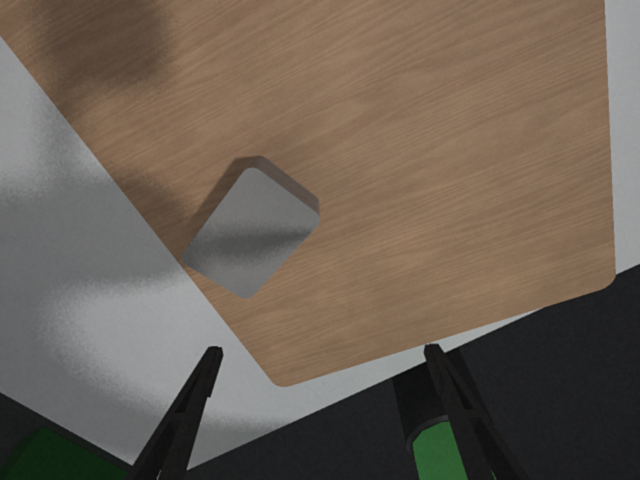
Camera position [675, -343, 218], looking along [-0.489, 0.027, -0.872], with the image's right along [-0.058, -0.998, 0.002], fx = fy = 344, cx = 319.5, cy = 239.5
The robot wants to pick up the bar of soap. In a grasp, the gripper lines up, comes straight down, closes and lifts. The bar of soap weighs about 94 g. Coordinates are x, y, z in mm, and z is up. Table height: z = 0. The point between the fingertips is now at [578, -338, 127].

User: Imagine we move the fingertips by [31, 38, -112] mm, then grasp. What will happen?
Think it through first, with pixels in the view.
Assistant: Open fingertips: [196, 176] and [317, 174]
Their height above the table: 15 mm
Way in: clear.
The fingers overlap it by 10 mm from their tips.
They meet a corner or a slope.
That's too steep for friction to hold.
Answer: It slips out as the fingers close.

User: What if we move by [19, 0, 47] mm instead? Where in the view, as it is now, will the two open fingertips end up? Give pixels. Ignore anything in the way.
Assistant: [155, 448] and [487, 445]

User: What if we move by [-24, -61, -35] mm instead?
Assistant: [374, 324] and [526, 322]
